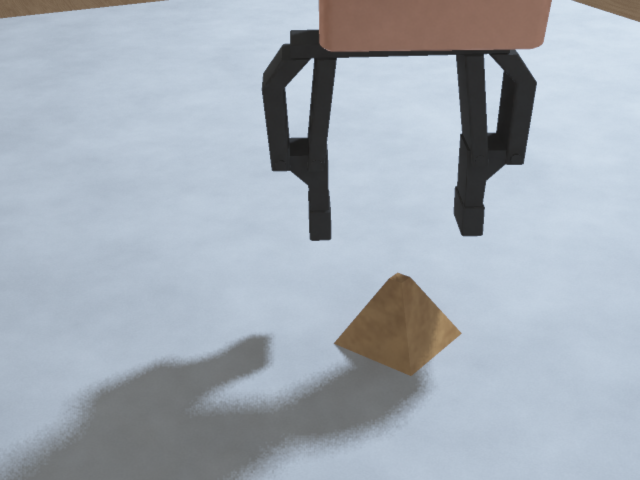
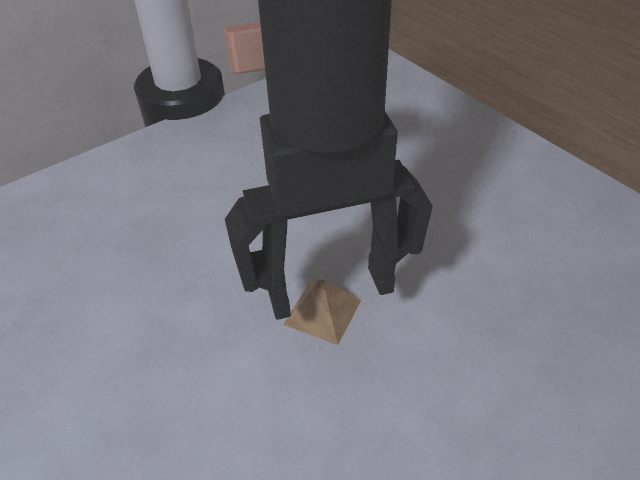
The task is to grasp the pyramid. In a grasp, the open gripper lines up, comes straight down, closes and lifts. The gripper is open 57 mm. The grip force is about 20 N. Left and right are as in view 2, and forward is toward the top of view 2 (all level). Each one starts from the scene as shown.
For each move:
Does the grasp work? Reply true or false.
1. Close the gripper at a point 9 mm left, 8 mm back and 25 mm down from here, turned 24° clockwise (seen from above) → false
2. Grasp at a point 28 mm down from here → false
